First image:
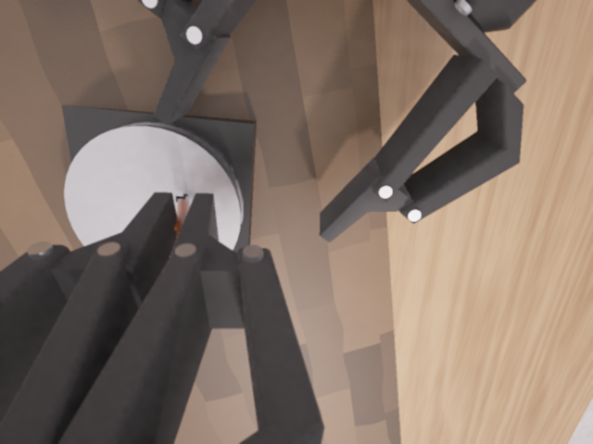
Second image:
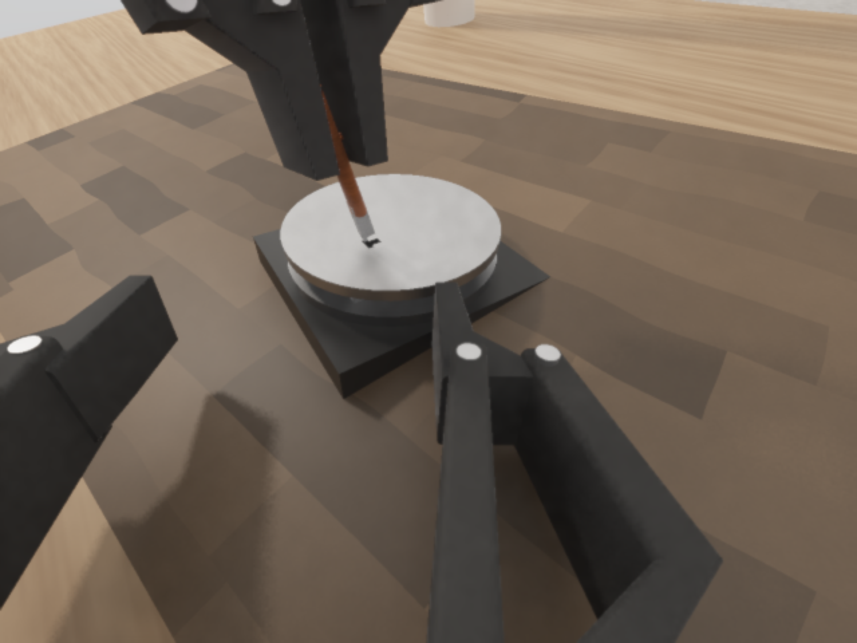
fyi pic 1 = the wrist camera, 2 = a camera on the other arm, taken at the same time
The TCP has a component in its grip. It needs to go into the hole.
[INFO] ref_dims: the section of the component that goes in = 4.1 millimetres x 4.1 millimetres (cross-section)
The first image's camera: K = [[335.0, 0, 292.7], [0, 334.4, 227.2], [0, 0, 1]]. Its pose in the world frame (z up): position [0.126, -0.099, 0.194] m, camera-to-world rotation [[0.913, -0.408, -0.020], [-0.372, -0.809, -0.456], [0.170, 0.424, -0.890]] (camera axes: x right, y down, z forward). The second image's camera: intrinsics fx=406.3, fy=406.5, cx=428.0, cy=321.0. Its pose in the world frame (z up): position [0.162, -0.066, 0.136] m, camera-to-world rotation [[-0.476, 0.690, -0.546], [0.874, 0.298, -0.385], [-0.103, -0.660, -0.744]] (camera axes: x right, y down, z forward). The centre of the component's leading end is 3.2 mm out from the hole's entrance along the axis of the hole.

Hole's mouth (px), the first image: (181, 199)
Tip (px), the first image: (183, 201)
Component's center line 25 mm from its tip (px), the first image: (183, 222)
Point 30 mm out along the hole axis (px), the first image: (155, 231)
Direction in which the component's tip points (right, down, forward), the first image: [-0.29, -0.34, 0.89]
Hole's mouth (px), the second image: (372, 242)
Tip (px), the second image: (368, 235)
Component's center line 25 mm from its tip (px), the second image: (339, 159)
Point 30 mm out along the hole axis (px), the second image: (362, 138)
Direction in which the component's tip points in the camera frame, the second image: [0.15, 0.55, 0.82]
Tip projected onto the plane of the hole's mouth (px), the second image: (368, 244)
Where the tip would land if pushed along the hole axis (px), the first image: (185, 198)
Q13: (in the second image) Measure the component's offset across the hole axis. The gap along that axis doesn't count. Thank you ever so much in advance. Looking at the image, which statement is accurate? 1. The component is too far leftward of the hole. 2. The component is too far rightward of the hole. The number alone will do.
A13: 1
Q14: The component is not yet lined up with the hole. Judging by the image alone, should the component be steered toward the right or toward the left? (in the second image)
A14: Toward the right
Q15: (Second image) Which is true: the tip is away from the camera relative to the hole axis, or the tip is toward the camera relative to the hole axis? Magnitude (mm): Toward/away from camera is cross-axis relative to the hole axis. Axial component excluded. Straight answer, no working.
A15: Toward, 1 mm
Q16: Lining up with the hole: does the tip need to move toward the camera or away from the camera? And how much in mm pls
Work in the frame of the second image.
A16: Away, 1 mm
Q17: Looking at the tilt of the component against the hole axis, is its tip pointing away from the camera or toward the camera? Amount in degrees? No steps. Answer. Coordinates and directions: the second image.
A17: Away, 11°
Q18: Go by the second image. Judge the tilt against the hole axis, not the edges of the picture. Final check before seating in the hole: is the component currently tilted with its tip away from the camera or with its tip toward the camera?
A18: It is tilted with its tip 11° away from the camera.
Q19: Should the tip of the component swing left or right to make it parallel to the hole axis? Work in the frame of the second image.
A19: Left
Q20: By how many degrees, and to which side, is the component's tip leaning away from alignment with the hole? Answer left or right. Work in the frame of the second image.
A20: 11 degrees, right
